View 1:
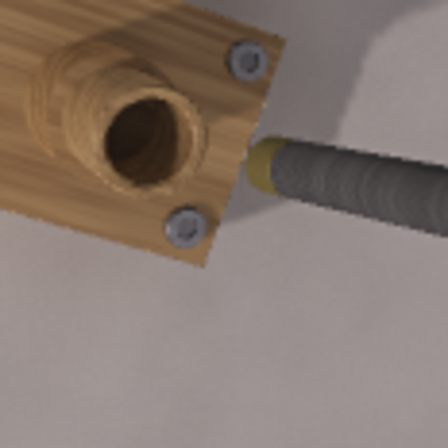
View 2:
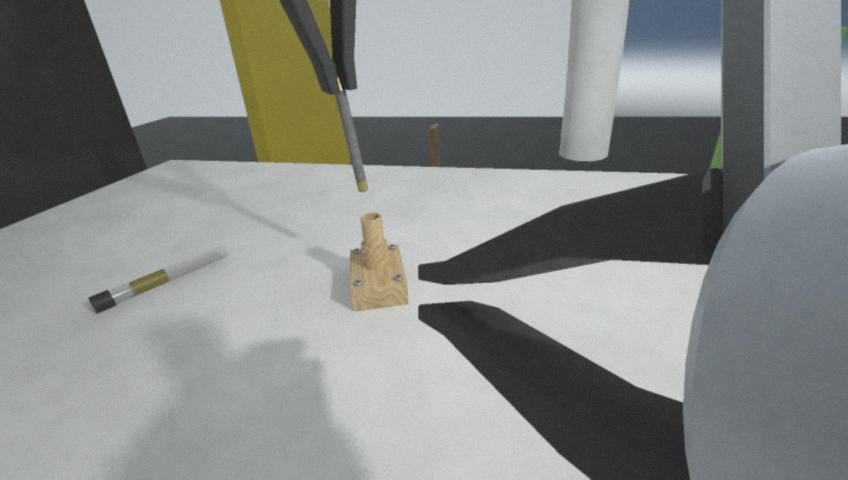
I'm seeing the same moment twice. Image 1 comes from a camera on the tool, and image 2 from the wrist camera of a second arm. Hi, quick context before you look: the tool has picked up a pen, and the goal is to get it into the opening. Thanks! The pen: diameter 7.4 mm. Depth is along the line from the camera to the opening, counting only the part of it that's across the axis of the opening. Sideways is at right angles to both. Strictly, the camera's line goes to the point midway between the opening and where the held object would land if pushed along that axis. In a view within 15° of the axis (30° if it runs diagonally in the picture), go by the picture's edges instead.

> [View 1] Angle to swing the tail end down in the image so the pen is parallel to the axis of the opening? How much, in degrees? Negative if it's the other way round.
7
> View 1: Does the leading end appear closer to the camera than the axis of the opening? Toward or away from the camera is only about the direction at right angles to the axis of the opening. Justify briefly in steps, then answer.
View 1: leading end at (269, 164), opening at (150, 141)
View 2: leading end at (363, 191), opening at (370, 216)
Let g be the gap along the axis, d the offset away from view 1's camera, and s the offset downward in view 1
s ≈ -5.2 mm
In view 1 it looks 13.9 mm out along the axis: 0.29 g + 0.96 d + 0.04 s = 13.9
In view 2 it looks 18.6 mm out along the axis: 0.91 g + 0.4 d - 0.08 s = 18.6
Solving: g = 15.6 mm, d = 10.0 mm
Answer: no
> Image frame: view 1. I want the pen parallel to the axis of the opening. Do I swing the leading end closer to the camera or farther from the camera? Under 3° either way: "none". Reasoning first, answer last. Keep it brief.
If it were straight, the pen would be seen about 21° from end-on
It's seen about 25° from end-on
Its tail end leans 25 - 21 = 4° farther from the camera, so its leading end points closer to the camera
Answer: farther
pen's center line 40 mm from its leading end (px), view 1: (422, 196)
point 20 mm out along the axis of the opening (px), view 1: (191, 167)
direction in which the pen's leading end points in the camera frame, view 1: [-0.53, -0.02, 0.85]
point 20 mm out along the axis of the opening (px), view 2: (367, 190)
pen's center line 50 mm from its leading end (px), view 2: (346, 119)
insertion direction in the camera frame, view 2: [0.05, 0.88, 0.47]
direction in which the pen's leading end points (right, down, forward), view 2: [0.16, 0.90, 0.41]
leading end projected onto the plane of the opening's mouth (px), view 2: (366, 210)
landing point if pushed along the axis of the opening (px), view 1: (233, 144)
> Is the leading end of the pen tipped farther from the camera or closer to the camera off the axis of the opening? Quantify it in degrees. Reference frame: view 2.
closer, 4°
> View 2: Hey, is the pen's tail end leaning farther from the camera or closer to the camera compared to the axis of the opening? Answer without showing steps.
farther
